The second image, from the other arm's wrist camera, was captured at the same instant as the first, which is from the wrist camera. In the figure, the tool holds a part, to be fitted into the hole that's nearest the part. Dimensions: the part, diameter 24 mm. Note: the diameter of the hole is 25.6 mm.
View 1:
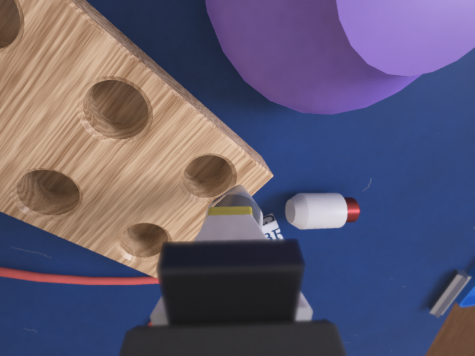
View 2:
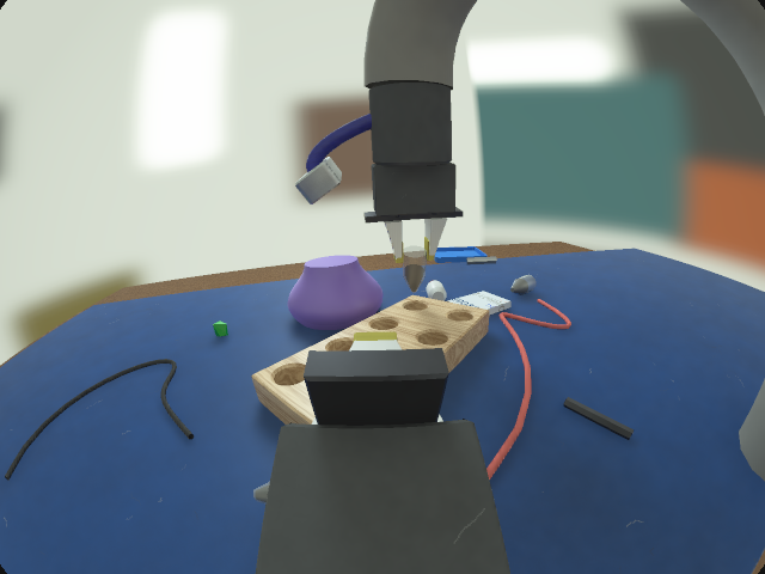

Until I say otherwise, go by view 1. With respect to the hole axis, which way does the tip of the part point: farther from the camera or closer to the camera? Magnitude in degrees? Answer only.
farther, 5°

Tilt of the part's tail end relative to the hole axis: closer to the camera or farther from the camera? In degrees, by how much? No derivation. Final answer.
closer, 5°

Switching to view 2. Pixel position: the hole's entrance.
[415, 305]

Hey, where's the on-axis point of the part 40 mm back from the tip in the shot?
[414, 259]

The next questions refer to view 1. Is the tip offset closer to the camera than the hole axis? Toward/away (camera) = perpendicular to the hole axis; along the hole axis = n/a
no

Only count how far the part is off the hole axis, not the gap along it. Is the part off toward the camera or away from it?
away

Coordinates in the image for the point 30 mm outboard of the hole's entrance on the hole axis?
[218, 216]

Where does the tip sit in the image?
[239, 189]

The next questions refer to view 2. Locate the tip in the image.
[413, 291]

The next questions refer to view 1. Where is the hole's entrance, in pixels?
[208, 179]

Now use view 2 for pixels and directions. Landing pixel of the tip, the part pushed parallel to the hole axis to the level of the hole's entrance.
[414, 300]

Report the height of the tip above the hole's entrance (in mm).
11 mm

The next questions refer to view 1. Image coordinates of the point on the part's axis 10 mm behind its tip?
[237, 201]

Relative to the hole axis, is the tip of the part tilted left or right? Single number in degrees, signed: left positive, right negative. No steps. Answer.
-18

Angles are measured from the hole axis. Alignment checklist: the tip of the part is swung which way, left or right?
right

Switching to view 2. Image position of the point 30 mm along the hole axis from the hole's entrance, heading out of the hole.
[414, 277]

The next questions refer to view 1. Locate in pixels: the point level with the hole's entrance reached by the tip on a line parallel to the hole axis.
[234, 177]
